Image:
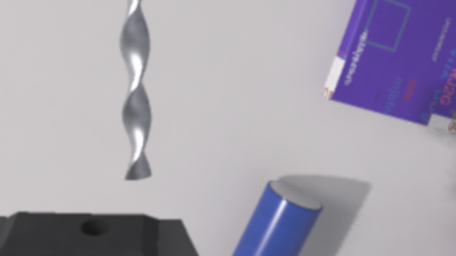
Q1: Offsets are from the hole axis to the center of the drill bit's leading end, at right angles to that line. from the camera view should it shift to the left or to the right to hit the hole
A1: to the left
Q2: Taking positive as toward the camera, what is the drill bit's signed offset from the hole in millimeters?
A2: -6.2 mm
